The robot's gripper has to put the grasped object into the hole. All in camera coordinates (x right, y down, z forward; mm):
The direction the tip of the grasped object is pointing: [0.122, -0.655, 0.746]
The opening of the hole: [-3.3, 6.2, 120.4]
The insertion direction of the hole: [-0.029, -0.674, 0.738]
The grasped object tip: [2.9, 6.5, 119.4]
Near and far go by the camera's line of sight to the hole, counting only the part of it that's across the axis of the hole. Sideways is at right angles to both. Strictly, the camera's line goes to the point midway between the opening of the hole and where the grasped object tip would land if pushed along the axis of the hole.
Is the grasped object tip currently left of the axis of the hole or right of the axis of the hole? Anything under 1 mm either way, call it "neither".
Right
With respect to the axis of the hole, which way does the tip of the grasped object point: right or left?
Right
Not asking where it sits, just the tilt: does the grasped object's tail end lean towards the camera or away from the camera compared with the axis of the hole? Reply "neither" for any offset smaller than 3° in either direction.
neither
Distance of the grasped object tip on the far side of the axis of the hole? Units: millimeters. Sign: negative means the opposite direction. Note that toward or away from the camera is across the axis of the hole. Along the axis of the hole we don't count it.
-0.3
